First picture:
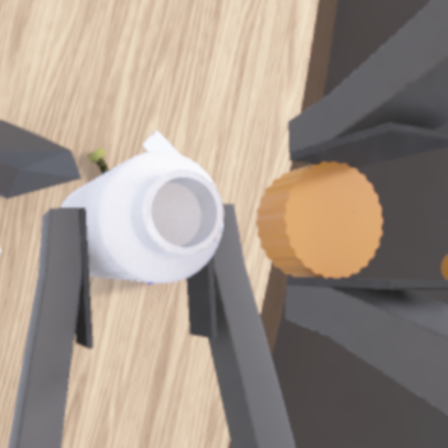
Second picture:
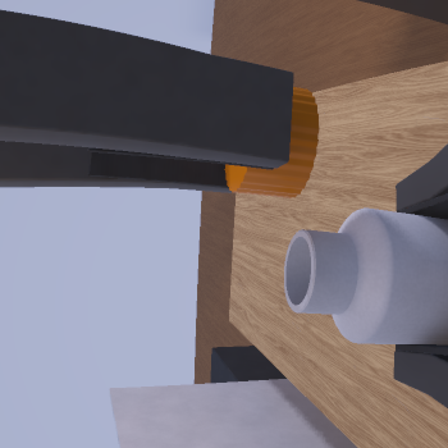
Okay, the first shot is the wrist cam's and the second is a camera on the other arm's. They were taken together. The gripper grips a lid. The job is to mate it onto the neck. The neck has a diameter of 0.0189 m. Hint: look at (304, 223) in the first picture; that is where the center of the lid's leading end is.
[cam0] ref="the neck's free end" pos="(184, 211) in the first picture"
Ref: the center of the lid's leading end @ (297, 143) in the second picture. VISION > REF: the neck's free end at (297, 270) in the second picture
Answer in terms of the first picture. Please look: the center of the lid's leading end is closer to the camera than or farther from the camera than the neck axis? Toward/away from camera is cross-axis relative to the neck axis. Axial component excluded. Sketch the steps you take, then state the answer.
The first picture: leading end at (304, 223), neck at (184, 211)
The second picture: leading end at (297, 143), neck at (297, 270)
Let g be the gap along the axis, d the offset away from the first picture's camera, and s the offset downward in the first picture
s ≈ 6.7 mm
In the first picture it looks 26.6 mm out along the axis: 0.35 g + 0.93 d - 0.06 s = 26.6
In the second picture it looks 2.0 mm out along the axis: 0.93 g + 0.08 d - 0.35 s = 2.0
Solving: g = 2.2 mm, d = 28.2 mm
Final answer: Farther
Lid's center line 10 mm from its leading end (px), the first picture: (327, 220)
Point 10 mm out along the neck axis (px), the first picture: (201, 208)
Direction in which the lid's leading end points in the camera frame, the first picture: [-0.25, 0.05, 0.97]
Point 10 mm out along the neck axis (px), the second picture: (255, 267)
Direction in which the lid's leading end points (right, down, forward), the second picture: [0.95, 0.04, 0.30]
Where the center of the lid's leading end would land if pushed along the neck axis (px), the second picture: (306, 144)
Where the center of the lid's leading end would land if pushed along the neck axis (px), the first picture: (299, 224)
